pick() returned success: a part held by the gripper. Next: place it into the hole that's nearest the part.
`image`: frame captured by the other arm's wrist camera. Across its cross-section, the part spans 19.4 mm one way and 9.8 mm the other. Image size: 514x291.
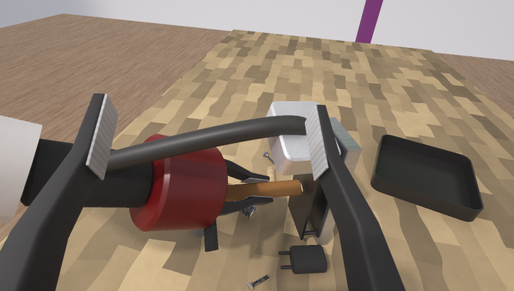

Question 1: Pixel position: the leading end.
(300,187)
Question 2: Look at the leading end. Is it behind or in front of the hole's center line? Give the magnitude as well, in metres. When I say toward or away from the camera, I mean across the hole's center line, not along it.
Unclear from this view: somewhere between 0.0190 m in front and 0.0030 m in front. A closer look or another angle would help.
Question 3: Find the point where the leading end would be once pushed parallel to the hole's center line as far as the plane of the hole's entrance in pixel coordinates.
(302,186)
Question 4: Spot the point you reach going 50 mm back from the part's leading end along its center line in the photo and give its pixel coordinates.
(260,190)
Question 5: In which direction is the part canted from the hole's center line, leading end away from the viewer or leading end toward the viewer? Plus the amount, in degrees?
toward, 2°
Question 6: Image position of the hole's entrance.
(299,186)
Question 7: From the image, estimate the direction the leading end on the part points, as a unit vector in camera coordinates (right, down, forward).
[0.99, -0.06, 0.15]
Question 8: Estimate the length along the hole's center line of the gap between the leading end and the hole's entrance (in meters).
0.0031 m
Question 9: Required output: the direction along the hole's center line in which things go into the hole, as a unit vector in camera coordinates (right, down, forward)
[0.98, -0.07, 0.19]
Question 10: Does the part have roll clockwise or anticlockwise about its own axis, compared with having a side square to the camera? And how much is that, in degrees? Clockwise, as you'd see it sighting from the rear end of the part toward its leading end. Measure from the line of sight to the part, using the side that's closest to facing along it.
Can't tell exactly from this view: probably between 2° anticlockwise and 32° anticlockwise. I'd look again from closer, or from another side.
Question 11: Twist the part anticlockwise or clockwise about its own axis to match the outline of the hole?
anticlockwise
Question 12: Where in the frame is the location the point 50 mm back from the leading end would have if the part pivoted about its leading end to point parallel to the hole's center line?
(260,191)
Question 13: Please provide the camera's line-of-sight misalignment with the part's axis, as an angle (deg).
73°
